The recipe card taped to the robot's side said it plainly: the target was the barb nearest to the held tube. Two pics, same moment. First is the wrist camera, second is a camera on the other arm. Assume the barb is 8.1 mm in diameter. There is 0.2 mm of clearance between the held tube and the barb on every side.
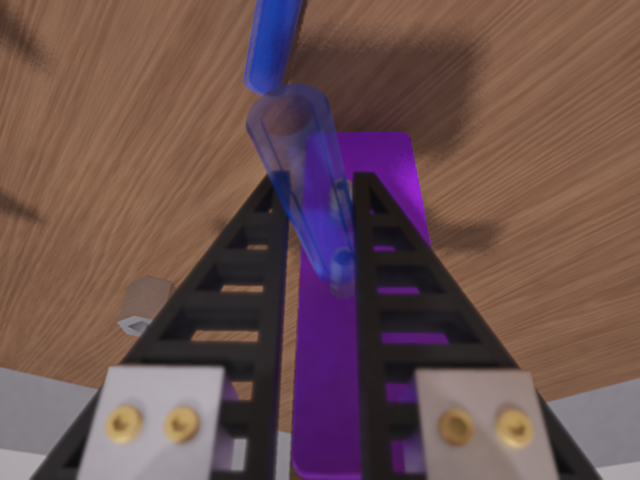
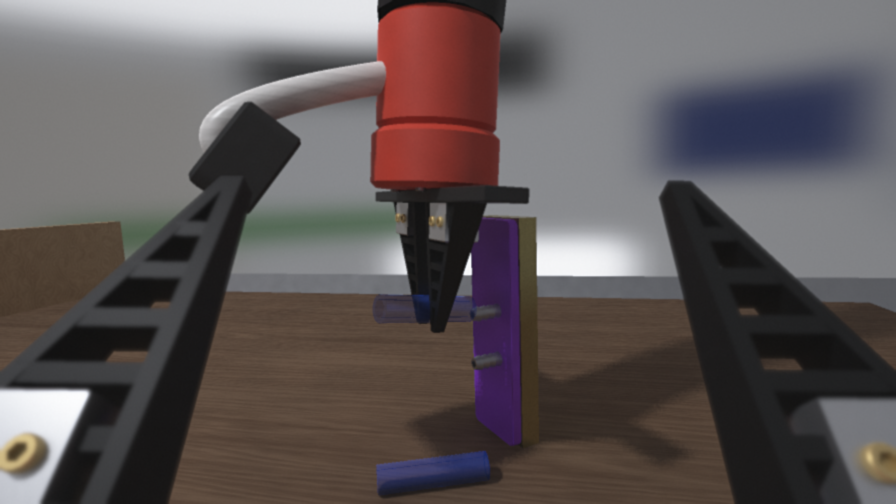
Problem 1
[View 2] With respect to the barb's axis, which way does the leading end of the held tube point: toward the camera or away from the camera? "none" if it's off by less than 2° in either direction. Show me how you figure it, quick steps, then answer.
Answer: If it were straight, the held tube would be seen about 62° from end-on
It's seen about 50° from end-on
Its back end leans 62 - 50 = 12° toward the camera, so its leading end points away from the camera
So: Away
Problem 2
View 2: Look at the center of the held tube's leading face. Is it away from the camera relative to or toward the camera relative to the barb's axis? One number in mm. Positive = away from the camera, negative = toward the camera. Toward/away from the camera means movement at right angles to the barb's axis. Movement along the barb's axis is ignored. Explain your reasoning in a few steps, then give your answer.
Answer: View 2: leading end at (468, 309), barb at (472, 314)
View 1: leading end at (338, 261), barb at (344, 256)
Let g be the gap along the axis, d the offset away from view 2's camera, and s the offset downward in view 2
s ≈ -3.4 mm
In view 2 it looks 1.3 mm out along the axis: 0.88 g + 0.47 d = 1.3
In view 1 it looks -1.4 mm across the axis (right is positive): 0.94 d - 0.34 s = -1.4
Solving: g = 2.9 mm, d = -2.7 mm
So: -2.7
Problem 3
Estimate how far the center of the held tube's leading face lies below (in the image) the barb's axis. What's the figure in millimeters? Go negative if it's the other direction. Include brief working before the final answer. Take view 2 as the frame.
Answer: Leading end at (468, 309), barb at (472, 314)
Gap along the axis ≈ 2.9 mm
Pushed straight on, it lands at (473, 308)
Its miss has a component of 6.4 px up in the image
Scale that way ≈ 1.89 px/mm
Offset = 6.4 / 1.89 = 3.4 mm
So: -3.4
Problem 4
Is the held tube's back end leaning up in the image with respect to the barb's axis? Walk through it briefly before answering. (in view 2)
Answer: Leading end at (468, 309)
50 mm back along its center line: (385, 308)
If it were straight, that would be at (377, 323)
The difference has a component of 13.0 px up in the image
At about 2.13 px/mm, that's 13.0 / 2.13 = 6.1 mm
Its back end leans asin(6.1 / 50) = 7° that way, so its leading end points down in the image
So: Yes
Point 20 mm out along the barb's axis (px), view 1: (346, 205)
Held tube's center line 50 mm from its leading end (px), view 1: (292, 129)
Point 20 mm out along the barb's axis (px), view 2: (438, 320)
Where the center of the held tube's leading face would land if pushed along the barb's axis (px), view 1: (338, 268)
